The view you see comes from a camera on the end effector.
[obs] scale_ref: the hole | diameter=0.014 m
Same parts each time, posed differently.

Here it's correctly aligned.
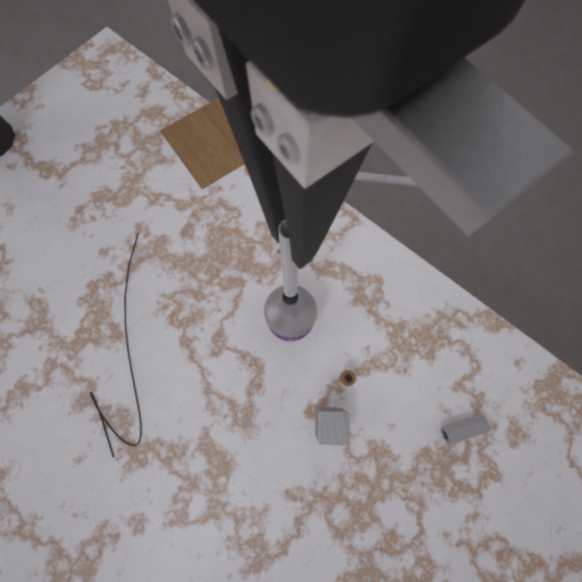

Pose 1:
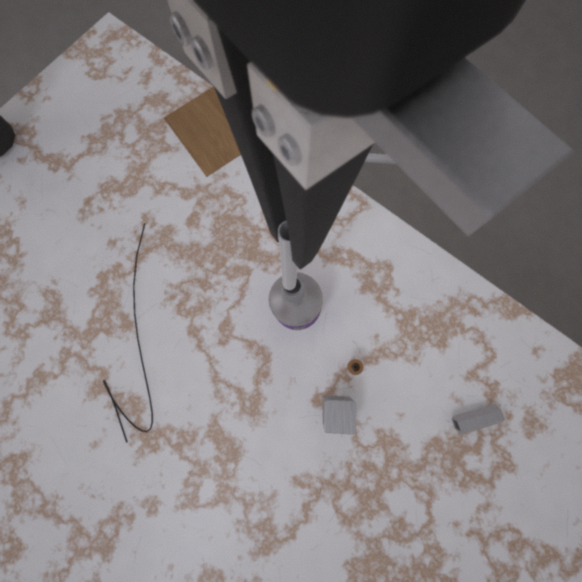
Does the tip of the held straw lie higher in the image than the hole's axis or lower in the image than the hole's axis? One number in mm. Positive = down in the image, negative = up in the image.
1.4
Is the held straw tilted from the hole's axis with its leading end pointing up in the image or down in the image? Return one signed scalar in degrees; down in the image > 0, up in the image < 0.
-1
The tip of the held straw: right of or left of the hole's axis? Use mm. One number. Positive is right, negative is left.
-2.0

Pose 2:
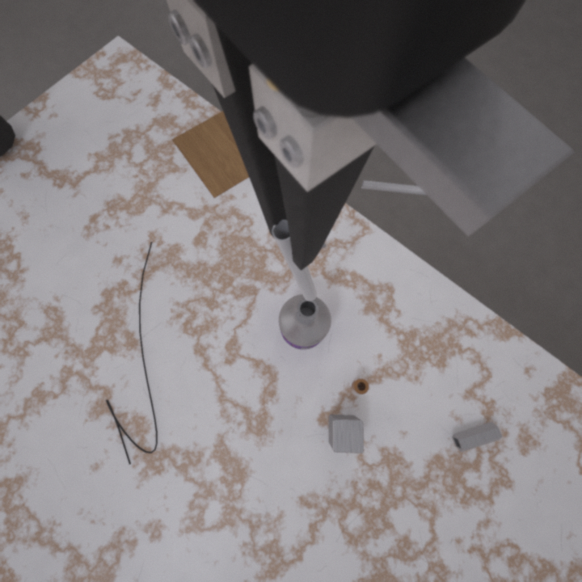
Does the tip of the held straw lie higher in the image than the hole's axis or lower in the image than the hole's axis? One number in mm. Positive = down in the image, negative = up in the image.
-5.3
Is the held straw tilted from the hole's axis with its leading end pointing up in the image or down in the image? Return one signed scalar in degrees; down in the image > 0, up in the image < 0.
2
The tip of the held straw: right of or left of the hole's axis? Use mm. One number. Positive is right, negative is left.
0.4

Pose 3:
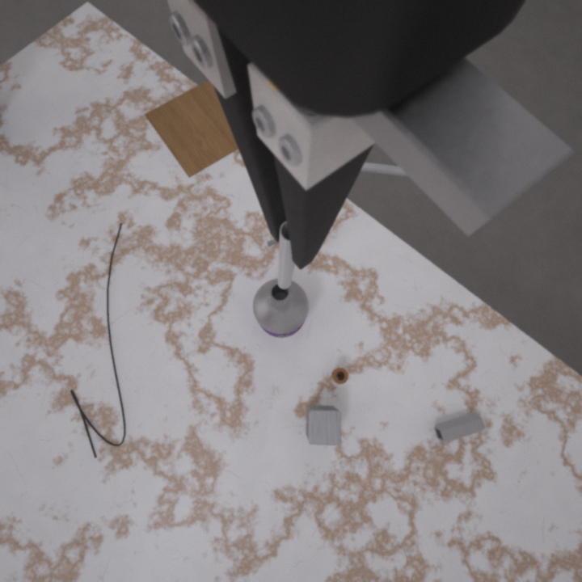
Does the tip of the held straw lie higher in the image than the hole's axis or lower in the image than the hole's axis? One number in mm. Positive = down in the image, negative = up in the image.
-6.5
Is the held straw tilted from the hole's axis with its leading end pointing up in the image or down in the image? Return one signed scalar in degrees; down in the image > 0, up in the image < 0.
-2
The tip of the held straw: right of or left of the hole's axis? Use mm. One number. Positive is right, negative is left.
3.6

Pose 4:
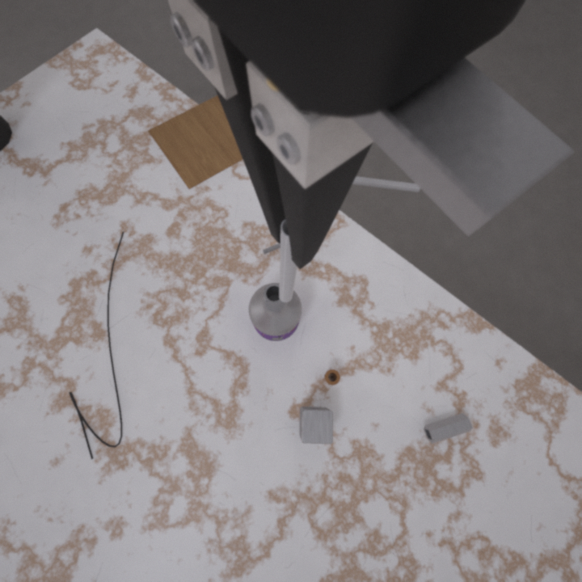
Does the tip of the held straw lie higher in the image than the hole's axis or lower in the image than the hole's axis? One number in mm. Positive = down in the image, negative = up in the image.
7.9
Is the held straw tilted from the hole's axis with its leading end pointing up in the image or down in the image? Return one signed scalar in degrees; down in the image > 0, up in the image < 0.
1
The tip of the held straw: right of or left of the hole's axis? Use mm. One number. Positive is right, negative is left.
9.7
